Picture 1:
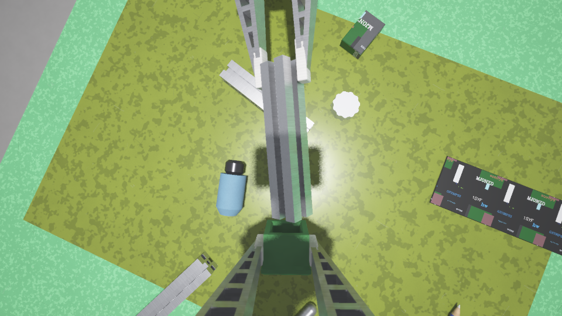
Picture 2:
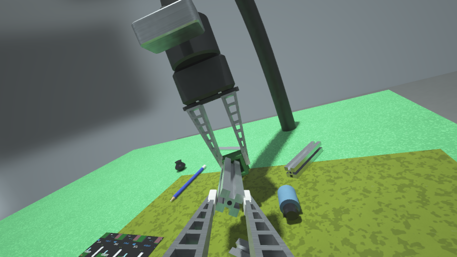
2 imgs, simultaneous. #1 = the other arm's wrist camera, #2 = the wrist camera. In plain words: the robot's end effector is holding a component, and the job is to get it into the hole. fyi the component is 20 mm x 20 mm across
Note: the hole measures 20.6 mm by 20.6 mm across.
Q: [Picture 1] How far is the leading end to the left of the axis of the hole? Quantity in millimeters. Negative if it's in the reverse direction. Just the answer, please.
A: -4.2
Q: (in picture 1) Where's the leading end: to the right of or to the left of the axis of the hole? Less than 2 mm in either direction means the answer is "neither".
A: right
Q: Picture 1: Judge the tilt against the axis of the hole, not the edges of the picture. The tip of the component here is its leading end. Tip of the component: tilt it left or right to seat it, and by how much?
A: Left by 5°
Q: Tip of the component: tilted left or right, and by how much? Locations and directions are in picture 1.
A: Right by 5°
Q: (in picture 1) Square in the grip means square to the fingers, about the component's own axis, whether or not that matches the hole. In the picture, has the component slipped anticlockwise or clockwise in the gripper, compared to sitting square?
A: clockwise
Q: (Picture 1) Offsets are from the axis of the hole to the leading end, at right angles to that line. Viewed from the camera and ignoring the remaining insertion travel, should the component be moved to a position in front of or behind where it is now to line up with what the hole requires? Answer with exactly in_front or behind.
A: behind
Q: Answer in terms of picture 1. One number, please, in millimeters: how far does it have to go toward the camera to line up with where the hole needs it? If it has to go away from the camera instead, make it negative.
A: -7.7 mm
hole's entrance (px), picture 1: (286,226)
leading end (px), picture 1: (292,216)
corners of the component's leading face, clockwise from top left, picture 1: (272,217), (290,210), (312,214), (294,223)
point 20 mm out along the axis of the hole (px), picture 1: (286,199)
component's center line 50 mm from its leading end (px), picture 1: (287,143)
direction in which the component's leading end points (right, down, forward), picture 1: [0.07, 1.00, 0.06]
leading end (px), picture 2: (230,166)
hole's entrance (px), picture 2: (235,167)
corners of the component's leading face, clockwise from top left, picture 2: (225,156), (239,161), (234,175), (220,170)
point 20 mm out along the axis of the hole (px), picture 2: (234,172)
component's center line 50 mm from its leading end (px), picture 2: (229,179)
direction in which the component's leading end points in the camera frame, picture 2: [0.00, -0.09, 1.00]
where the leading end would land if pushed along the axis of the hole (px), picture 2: (230,163)
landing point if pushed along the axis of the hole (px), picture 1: (292,230)
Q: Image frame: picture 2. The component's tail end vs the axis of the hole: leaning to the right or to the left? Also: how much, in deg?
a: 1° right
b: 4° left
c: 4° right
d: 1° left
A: c
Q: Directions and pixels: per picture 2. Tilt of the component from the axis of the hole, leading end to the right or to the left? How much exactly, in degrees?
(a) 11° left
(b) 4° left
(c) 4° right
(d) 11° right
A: b
